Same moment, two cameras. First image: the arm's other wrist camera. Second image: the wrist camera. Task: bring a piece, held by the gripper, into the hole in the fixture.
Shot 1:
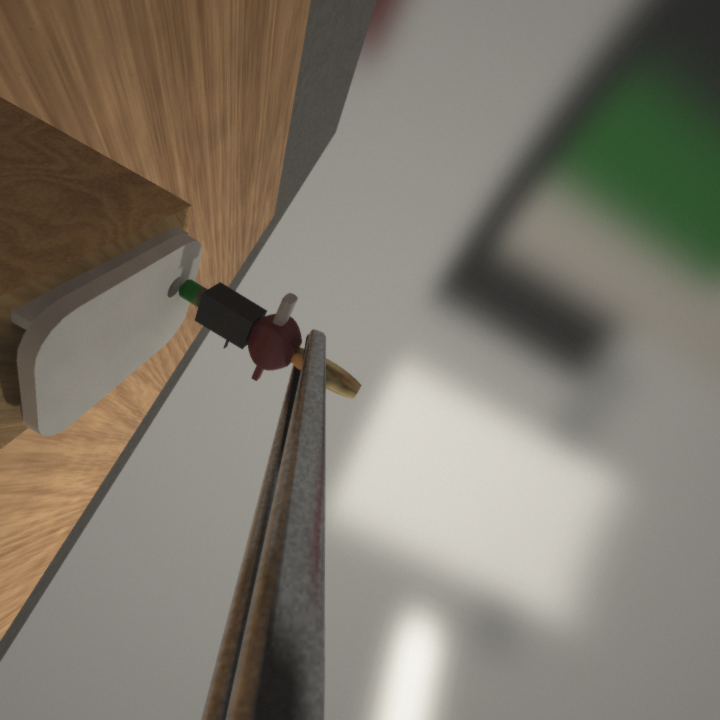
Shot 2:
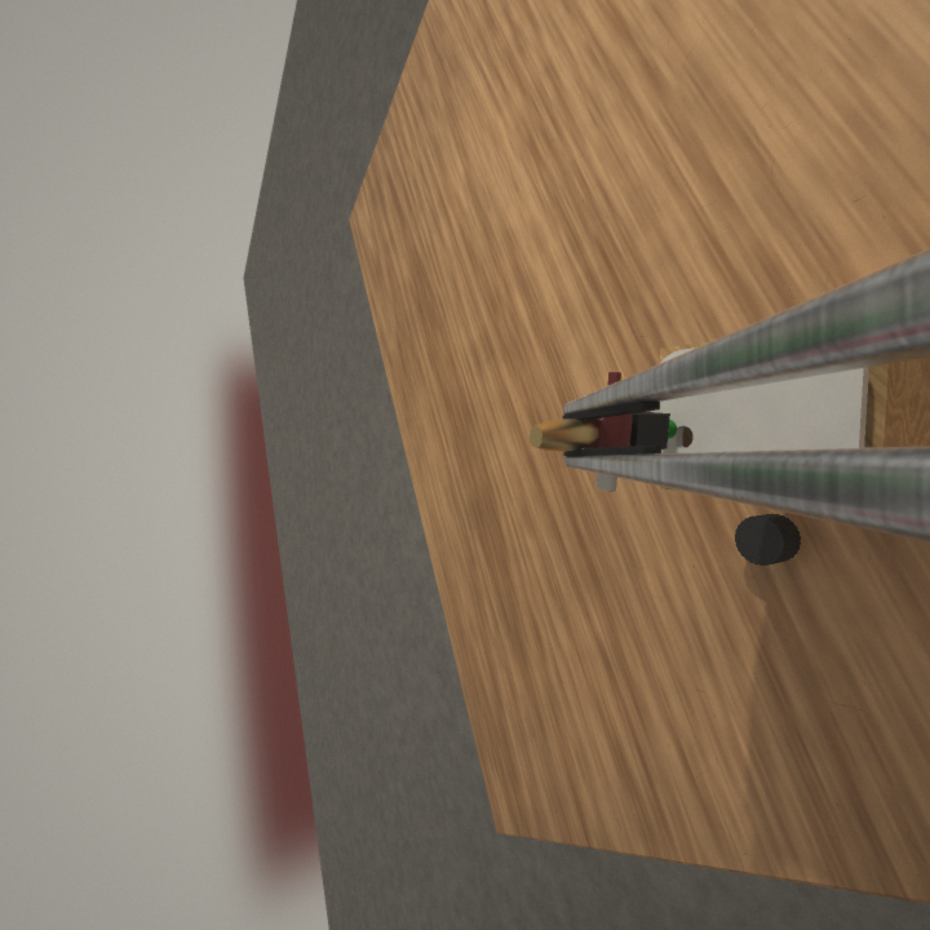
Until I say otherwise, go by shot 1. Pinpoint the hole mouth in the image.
[175, 286]

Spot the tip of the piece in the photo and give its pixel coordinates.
[185, 287]

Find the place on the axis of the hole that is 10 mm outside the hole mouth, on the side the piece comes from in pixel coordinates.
[205, 304]

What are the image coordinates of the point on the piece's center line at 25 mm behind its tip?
[254, 329]

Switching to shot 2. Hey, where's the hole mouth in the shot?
[682, 437]

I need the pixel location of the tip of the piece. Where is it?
[668, 429]

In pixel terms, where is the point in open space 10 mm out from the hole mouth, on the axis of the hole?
[664, 437]

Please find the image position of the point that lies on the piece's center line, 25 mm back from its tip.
[623, 431]

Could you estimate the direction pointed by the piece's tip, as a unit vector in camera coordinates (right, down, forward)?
[0.77, -0.07, 0.63]

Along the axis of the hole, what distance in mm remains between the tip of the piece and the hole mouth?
0.7 mm

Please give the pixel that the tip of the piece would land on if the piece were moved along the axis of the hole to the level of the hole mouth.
[669, 429]

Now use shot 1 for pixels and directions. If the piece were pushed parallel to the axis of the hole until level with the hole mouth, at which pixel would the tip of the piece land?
[183, 286]

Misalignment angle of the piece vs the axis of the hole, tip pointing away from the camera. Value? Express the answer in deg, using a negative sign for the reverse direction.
+4

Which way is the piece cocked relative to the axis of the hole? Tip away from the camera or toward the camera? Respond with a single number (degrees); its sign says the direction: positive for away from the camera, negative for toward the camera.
+4

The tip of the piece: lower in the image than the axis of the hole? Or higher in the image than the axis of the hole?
higher

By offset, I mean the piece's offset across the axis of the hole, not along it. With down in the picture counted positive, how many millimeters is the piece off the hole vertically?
-1.4 mm

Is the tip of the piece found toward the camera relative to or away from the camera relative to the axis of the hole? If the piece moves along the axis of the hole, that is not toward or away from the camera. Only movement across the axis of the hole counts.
away
